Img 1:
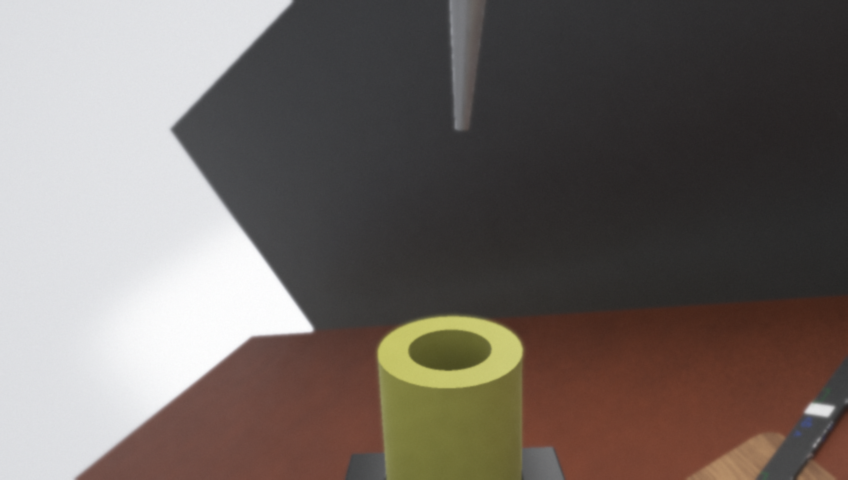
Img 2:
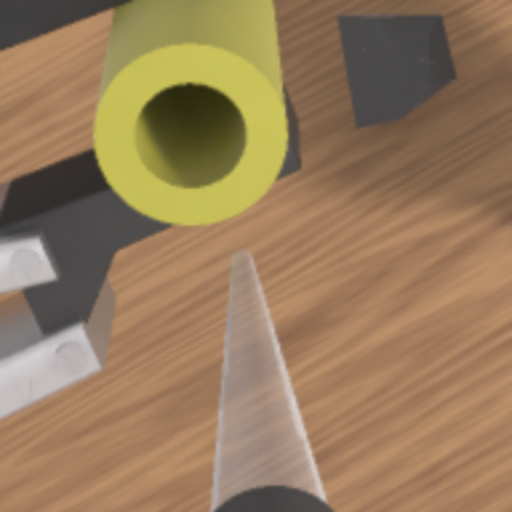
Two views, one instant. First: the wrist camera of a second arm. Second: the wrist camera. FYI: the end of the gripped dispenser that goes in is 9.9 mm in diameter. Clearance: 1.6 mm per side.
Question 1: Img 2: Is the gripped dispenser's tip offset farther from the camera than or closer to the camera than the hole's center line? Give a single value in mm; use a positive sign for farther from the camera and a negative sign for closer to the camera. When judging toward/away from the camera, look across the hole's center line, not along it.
0.9
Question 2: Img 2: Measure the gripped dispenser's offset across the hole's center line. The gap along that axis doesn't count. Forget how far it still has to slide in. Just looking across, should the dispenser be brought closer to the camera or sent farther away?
closer
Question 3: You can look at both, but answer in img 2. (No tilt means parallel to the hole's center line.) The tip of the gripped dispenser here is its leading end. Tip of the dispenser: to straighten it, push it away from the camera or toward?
Away
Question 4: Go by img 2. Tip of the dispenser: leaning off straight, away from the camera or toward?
Toward
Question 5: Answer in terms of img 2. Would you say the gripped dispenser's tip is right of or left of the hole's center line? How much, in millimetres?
5.5 mm right
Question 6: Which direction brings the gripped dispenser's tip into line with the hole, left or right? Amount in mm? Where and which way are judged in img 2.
5.5 mm left
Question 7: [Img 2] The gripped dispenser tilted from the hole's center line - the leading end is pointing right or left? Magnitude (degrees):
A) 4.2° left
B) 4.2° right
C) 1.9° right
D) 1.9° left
D
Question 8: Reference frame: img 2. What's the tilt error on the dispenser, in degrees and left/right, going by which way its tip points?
1.9° left
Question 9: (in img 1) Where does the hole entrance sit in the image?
[449, 349]
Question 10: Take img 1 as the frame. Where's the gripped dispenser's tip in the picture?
[461, 129]
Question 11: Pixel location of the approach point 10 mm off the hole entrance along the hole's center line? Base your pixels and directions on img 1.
[447, 291]
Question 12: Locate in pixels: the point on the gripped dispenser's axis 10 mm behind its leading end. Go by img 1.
[464, 60]
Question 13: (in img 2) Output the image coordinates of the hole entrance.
[190, 135]
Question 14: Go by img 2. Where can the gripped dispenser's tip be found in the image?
[242, 258]
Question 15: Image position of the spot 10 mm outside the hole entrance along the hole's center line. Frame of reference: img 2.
[189, 166]
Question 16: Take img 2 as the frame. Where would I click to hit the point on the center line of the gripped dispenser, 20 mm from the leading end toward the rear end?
[252, 358]
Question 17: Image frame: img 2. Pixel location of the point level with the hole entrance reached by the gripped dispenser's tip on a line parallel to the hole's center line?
[237, 143]
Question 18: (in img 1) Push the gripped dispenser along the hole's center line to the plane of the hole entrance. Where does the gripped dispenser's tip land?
[466, 334]
